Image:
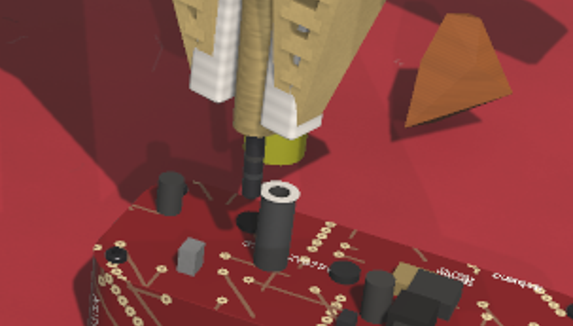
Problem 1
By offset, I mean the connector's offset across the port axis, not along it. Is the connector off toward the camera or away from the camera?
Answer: toward the camera
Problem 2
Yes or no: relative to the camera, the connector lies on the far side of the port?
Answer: No
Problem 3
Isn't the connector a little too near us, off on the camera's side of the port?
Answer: Yes
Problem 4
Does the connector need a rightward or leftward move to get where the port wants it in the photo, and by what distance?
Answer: Rightward, 4.9 mm
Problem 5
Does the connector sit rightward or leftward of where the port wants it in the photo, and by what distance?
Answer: Leftward, 4.9 mm
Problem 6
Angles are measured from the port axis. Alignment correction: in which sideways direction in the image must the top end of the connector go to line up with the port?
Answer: Right
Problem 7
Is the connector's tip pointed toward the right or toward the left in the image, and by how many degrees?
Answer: Toward the right, 2°
